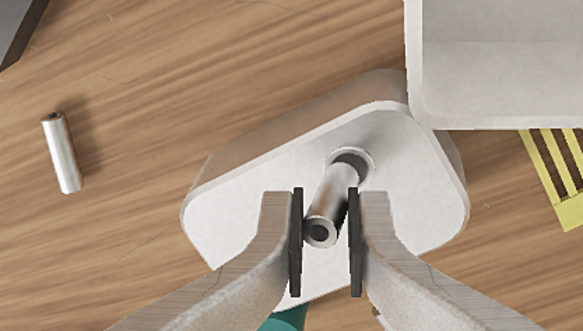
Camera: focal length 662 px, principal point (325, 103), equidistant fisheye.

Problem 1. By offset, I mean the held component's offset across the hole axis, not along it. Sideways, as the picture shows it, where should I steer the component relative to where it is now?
Further right
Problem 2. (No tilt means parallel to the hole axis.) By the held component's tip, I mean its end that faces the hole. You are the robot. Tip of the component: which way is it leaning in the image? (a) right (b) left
a
